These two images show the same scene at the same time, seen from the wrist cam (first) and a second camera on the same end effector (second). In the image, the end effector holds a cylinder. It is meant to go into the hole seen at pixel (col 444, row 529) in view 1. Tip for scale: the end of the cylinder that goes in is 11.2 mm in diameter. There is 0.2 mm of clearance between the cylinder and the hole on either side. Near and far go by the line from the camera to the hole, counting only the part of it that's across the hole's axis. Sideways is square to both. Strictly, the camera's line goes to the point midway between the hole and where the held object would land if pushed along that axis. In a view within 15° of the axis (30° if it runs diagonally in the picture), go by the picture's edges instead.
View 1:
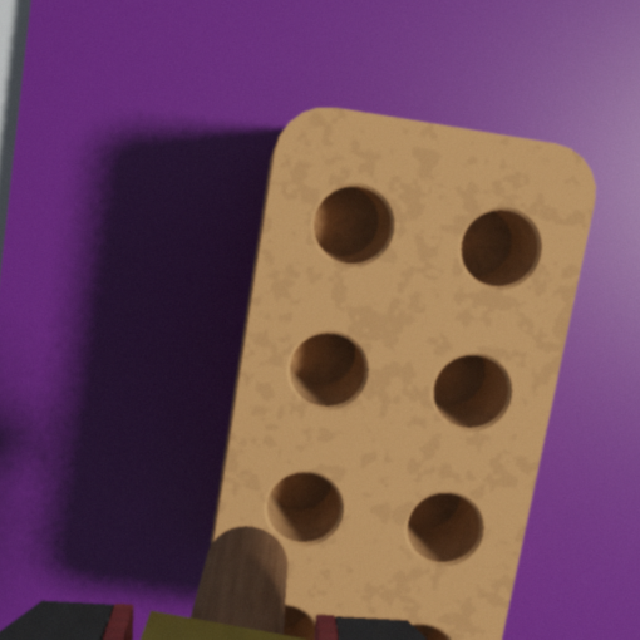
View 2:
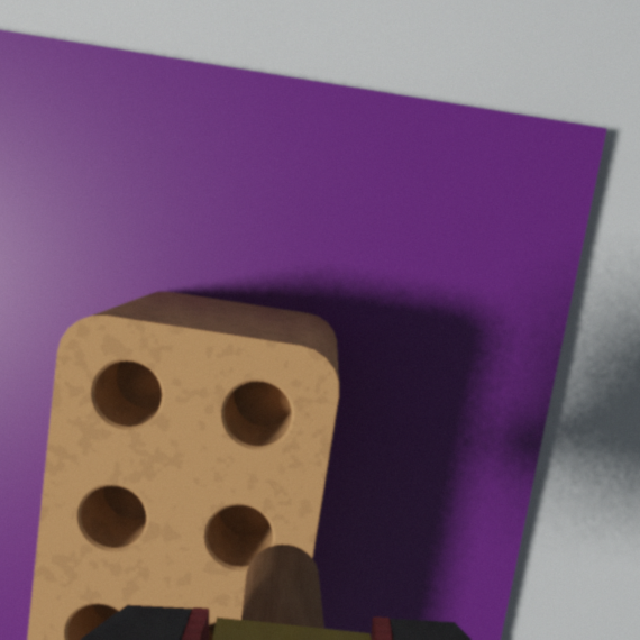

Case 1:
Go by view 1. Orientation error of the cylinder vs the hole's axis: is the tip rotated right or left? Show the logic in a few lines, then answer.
Tip at [247, 564]
10 mm back along its center line: [239, 607]
If it were straight, that would be at [245, 605]
The difference has a component of 6.2 px left
At about 8.04 px/mm, that's 6.2 / 8.04 = 0.8 mm
Its tail end leans asin(0.8 / 10) = 5° that way, so its tip points right
So: Right
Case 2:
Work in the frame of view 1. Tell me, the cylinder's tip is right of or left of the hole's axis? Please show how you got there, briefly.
Tip at [247, 564], hole at [444, 529]
Gap along the axis ≈ 15.5 mm
Pushed straight in, it lands at [248, 513]
Its miss has a component of 185.7 px left
Scale that way ≈ 6.31 px/mm
Offset = 185.7 / 6.31 = 29.4 mm
So: Left
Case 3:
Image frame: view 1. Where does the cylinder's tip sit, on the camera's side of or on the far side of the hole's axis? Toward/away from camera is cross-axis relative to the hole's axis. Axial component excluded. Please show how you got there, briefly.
View 1: tip at [247, 564], hole at [444, 529]
View 2: tip at [282, 579], hole at [112, 518]
Let g be the gap along the axis, d the offset away from view 1's camera, and s the offset to the right in view 1
s ≈ -29.4 mm
In view 1 it looks -7.3 mm out along the axis: 0.49 g + 0.85 d + 0.21 s = -7.3
In view 2 it looks -6.6 mm out along the axis: 0.5 g - 0.54 d + 0.68 s = -6.6
Solving: g = 15.6 mm, d = -10.3 mm
So: Camera's side
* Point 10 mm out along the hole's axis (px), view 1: [461, 561]
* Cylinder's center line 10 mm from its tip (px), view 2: [282, 615]
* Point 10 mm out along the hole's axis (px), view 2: [92, 545]
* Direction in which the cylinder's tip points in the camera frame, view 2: [-0.07, -0.11, 0.99]
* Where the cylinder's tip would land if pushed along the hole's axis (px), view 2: [288, 532]
